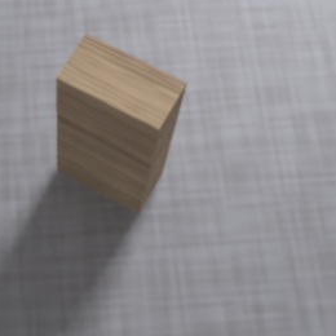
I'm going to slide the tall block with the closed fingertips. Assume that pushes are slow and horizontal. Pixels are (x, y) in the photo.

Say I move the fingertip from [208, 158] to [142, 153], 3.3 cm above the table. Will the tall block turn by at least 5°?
No.
